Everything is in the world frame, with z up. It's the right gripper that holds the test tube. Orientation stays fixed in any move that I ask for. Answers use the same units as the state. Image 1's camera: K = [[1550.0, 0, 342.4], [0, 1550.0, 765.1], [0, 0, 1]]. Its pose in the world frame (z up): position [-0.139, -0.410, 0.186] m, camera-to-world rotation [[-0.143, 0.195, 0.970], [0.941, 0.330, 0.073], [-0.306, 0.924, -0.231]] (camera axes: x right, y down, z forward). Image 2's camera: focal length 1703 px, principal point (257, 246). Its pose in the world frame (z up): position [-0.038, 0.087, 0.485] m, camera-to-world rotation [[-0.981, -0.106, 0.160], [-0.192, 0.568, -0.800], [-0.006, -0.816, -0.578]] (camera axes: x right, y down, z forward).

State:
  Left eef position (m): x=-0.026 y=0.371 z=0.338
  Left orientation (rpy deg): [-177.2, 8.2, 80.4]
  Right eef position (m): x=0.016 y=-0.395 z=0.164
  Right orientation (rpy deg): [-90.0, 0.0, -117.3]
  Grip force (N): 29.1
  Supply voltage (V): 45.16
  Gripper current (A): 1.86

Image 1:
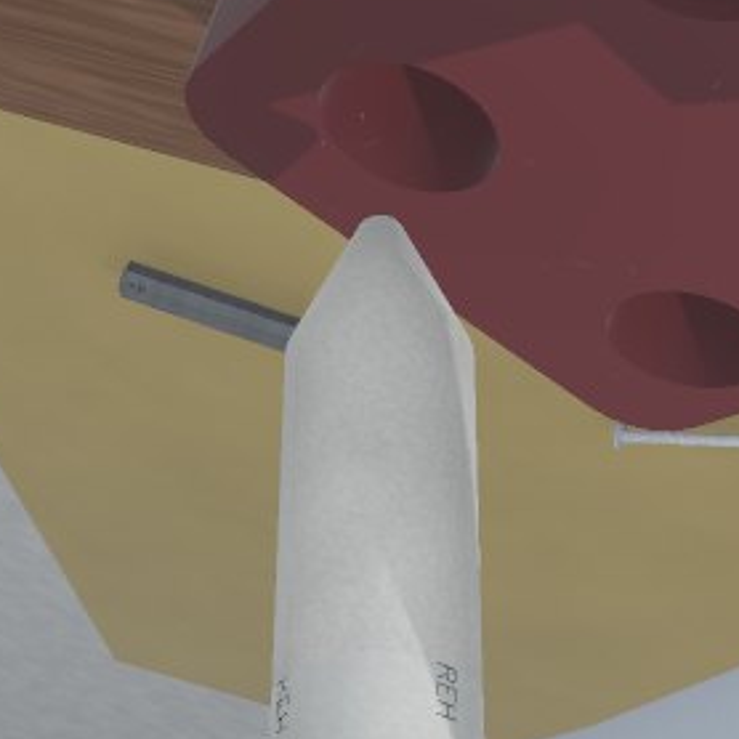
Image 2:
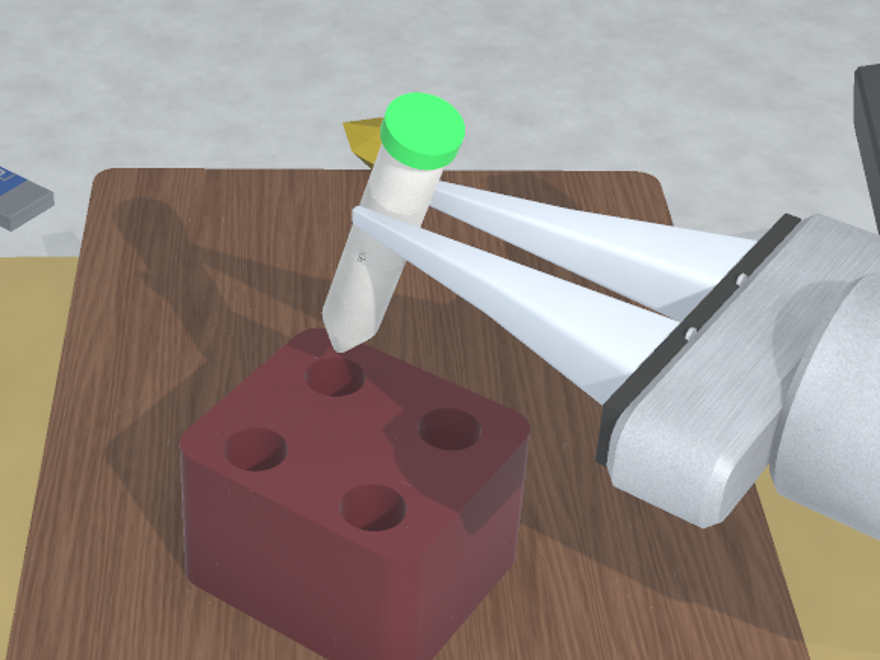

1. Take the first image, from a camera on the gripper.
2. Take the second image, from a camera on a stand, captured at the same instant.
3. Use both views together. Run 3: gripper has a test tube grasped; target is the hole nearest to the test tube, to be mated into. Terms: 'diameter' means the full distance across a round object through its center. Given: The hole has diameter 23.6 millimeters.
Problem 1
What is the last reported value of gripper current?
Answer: 1.86 A

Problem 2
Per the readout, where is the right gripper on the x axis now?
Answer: 0.016

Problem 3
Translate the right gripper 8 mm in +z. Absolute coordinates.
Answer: x=0.016 y=-0.395 z=0.172
